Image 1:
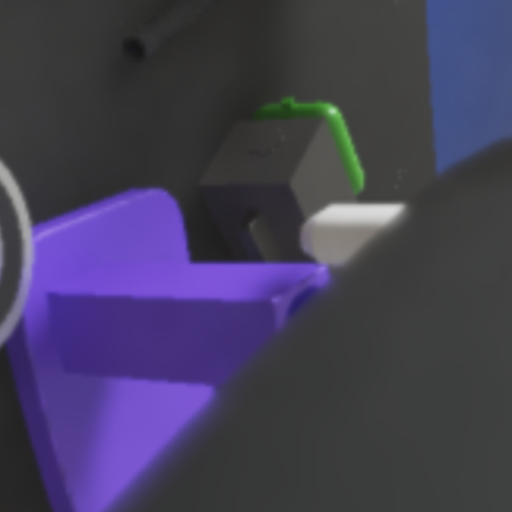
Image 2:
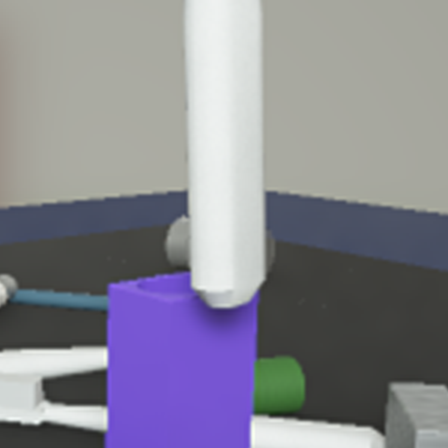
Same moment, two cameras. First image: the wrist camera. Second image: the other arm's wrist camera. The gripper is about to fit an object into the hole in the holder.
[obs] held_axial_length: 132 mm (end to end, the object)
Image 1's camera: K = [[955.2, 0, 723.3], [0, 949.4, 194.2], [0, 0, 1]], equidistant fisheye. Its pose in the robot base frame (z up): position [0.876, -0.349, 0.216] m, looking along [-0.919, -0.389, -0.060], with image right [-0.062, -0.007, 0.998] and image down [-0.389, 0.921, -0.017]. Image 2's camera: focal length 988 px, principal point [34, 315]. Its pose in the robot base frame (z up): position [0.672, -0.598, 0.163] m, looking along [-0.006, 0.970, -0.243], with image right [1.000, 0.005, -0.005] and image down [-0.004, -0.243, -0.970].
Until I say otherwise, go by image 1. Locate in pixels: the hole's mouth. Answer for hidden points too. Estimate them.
[308, 325]

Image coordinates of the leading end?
[309, 234]

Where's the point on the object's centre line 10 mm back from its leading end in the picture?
[353, 235]

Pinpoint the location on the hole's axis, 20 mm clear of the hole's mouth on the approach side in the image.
[395, 328]

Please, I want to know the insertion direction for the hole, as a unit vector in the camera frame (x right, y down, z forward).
[-1.00, 0.02, 0.06]

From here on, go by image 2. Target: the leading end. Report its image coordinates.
[228, 302]

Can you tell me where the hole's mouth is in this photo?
[183, 284]

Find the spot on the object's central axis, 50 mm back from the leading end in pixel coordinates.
[223, 32]

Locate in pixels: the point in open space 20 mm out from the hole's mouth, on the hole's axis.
[186, 189]

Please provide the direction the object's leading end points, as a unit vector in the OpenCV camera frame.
[0.07, 0.97, 0.25]

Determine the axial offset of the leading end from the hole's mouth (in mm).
0.4 mm

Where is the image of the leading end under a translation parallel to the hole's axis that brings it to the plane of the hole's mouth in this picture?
[228, 304]

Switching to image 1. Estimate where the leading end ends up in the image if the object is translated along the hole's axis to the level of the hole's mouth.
[308, 234]

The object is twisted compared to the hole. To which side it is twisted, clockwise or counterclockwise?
Counterclockwise

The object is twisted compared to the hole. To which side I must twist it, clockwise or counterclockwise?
Clockwise

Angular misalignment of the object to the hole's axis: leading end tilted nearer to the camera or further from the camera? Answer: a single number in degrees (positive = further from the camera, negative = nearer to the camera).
-4

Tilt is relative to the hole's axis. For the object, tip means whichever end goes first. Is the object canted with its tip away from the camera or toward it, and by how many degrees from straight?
Tip toward the camera, 4°

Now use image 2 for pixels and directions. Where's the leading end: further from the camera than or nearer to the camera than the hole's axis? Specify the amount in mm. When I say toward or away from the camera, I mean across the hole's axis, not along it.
Nearer, 16.7 mm

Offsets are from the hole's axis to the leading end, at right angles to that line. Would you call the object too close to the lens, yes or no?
Yes
